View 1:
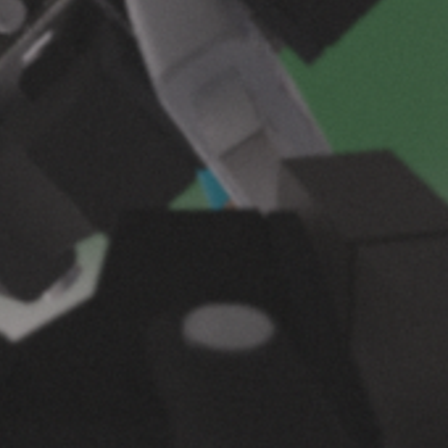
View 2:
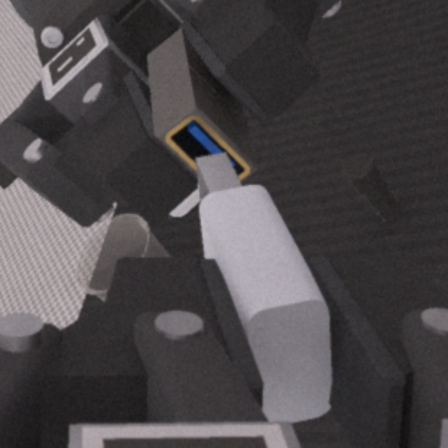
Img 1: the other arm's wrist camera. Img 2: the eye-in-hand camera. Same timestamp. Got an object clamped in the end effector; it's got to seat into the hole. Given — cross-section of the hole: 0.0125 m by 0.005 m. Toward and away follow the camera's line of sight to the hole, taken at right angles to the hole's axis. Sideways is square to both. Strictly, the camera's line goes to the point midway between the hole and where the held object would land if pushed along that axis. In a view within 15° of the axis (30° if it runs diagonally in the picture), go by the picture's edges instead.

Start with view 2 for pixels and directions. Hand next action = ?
Tilt the object's back end 8 degrees left, pivoting on its tip. Twist it 35 degrees counterclockwise, as seen from its back end. Then push it straight in.
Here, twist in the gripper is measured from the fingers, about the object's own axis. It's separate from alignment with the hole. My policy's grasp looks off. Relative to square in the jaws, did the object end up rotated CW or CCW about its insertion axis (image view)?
CCW
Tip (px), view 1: (282, 202)
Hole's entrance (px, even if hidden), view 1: (329, 256)
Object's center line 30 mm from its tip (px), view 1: (211, 48)
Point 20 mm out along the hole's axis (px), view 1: (237, 147)
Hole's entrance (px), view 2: (207, 154)
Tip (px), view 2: (214, 189)
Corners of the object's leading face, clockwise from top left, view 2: (194, 157), (226, 151), (232, 221), (202, 226)
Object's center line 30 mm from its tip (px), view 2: (280, 339)
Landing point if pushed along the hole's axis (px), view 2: (207, 153)
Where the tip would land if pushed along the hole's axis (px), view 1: (329, 258)
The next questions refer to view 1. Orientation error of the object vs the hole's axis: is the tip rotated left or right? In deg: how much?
Left, 8 degrees
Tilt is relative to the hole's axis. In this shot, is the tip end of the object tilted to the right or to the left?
It's tilted to the left.
